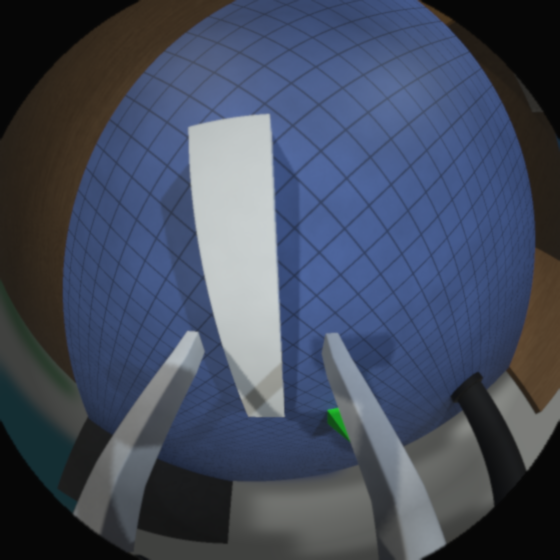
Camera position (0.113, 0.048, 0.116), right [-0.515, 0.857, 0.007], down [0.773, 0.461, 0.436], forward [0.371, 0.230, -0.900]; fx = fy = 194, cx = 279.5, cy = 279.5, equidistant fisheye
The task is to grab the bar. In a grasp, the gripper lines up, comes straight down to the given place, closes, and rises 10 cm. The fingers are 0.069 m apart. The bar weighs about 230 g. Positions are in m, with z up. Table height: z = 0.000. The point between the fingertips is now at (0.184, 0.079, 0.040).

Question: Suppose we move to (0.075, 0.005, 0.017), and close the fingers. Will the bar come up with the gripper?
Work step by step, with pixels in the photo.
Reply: Open fingertips: (180, 106) and (311, 94)
Their height above the table: 0.017 m
Way in: clear.
Between the pads: nothing. They close 0.011 m to the side of it.
Answer: No.

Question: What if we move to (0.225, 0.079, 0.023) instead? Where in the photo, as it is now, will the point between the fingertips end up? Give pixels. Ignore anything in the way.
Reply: (236, 360)
